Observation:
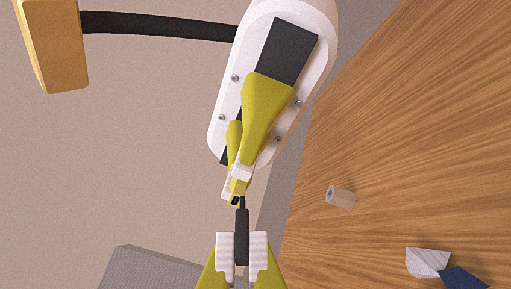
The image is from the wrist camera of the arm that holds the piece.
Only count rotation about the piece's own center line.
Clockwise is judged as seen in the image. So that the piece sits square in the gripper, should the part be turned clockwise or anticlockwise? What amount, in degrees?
0°
